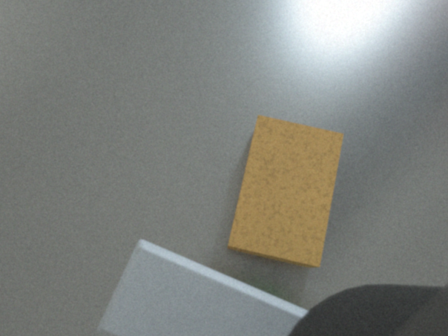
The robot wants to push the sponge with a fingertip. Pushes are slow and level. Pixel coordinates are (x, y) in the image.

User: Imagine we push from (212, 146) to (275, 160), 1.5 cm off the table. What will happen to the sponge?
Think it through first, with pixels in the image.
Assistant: In the image, it goes mostly right.
The center of mass is at (284, 192).
The push's line passes above the center of mass.
Pushing right, above the center of mass, turns it clockwise.
Answer: It slides, and turns clockwise by about 20° (seen from above).
